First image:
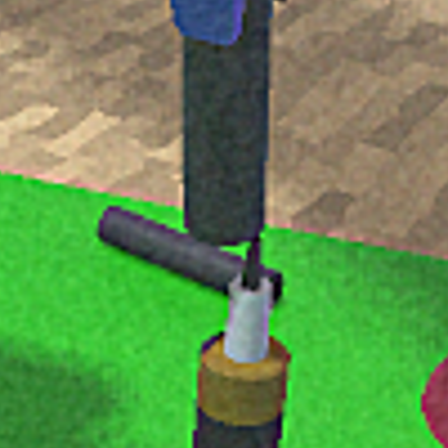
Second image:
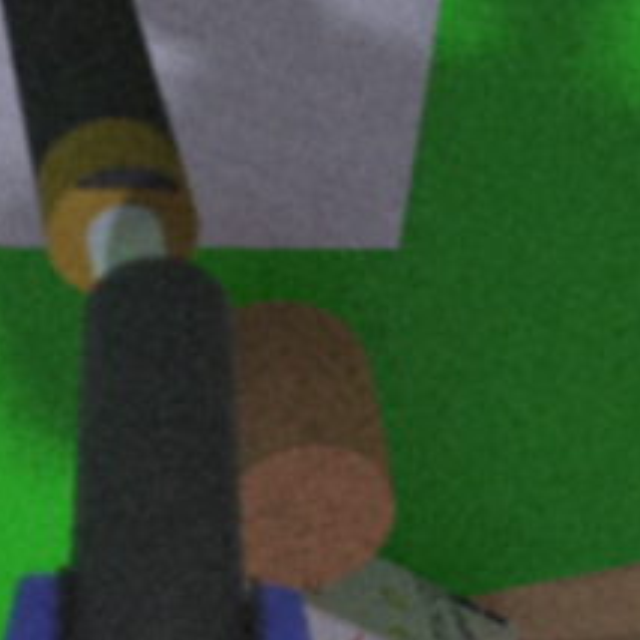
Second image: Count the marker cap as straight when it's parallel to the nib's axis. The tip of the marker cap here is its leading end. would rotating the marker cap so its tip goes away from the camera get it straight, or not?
no
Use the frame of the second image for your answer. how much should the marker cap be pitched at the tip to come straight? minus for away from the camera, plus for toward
+2°
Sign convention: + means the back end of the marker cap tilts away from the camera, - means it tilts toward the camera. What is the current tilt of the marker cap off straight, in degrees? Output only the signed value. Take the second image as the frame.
-2
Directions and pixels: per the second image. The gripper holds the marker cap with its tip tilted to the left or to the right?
The tip is tilted to the right.
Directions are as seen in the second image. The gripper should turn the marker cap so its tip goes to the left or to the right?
So the tip goes to the left.
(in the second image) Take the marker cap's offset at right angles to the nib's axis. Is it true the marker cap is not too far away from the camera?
Yes
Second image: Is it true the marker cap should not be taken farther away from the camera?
No
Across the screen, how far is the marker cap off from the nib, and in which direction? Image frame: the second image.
1 mm to the right
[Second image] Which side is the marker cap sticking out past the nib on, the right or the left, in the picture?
right
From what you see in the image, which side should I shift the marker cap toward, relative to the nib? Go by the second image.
The left
